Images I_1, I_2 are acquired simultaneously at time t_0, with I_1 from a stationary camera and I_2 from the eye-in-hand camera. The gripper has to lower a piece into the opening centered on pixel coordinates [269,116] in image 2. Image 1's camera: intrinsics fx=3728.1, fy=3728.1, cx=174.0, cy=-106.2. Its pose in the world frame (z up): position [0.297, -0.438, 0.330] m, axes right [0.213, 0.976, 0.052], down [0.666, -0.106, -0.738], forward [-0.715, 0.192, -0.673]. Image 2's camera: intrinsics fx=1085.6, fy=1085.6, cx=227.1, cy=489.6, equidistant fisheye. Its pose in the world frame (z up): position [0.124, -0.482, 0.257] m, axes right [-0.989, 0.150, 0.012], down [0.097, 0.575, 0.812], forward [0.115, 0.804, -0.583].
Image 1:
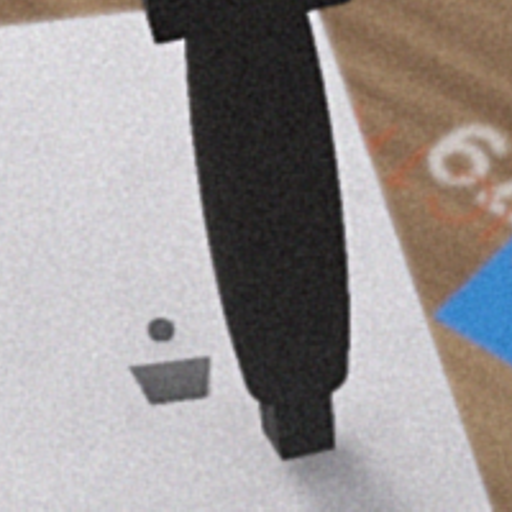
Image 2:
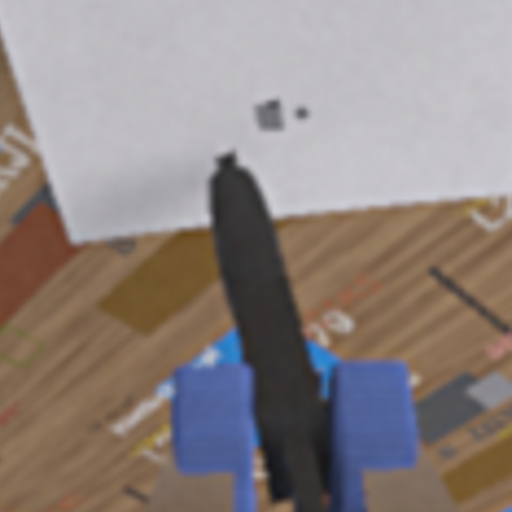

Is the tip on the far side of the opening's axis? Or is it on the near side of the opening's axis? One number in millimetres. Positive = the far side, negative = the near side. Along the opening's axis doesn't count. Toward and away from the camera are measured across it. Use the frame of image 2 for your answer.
8.3

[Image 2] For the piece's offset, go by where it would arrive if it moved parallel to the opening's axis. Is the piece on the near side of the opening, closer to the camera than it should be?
No

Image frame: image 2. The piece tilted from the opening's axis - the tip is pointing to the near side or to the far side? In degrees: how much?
9 degrees to the far side

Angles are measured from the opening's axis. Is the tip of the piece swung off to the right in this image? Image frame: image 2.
No.

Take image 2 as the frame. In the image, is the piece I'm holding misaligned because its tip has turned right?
No

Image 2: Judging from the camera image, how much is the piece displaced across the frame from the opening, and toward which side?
6.5 mm toward the left

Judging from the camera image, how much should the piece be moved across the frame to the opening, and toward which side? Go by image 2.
6.5 mm toward the right

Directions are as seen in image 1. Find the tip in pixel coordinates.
(303, 440)

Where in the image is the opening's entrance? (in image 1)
(174, 381)

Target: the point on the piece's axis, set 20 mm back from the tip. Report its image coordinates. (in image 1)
(275, 229)

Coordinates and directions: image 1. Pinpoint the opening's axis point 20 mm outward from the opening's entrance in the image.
(190, 188)

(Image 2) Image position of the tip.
(227, 166)

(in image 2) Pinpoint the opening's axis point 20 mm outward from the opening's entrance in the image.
(275, 202)

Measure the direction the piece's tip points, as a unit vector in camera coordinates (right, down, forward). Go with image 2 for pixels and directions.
[-0.11, -0.70, 0.70]

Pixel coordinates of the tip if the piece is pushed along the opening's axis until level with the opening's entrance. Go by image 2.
(226, 163)

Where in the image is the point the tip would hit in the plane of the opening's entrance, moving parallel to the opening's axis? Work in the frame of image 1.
(303, 446)
